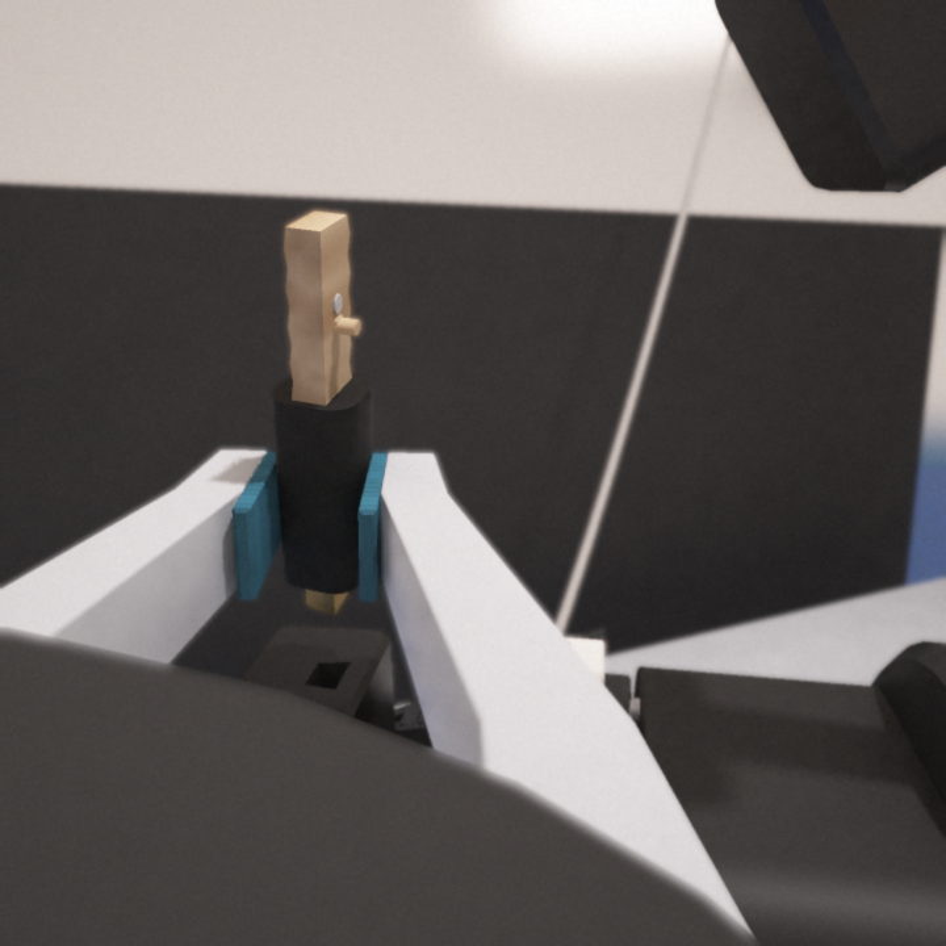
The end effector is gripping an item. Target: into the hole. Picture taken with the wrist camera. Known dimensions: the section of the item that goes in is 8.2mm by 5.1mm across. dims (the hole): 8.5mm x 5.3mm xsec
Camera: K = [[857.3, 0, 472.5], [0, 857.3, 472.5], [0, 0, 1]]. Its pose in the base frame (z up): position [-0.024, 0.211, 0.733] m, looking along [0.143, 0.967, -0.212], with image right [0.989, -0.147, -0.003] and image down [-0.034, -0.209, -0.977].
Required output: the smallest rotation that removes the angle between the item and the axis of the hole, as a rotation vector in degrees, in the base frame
[-13, -3, -1]
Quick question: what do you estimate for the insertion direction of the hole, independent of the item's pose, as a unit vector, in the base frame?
[0.04, 0.08, -1.00]
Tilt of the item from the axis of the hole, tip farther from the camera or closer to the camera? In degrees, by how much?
Farther, 14°
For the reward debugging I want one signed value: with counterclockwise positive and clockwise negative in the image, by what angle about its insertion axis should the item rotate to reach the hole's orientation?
5°
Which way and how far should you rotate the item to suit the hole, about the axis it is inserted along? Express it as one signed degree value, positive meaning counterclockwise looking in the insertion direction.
+5°
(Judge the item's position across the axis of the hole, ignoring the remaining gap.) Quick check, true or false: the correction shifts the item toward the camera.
True
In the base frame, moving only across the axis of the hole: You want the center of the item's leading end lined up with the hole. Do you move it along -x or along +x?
-x
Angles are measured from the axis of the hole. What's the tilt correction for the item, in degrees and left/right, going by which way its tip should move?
2° right
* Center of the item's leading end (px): [329, 599]
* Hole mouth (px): [327, 674]
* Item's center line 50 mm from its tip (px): [319, 299]
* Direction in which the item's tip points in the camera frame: [-0.06, 0.86, 0.50]
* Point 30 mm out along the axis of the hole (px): [311, 496]
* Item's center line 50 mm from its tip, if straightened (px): [303, 281]
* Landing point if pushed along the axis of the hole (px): [334, 661]
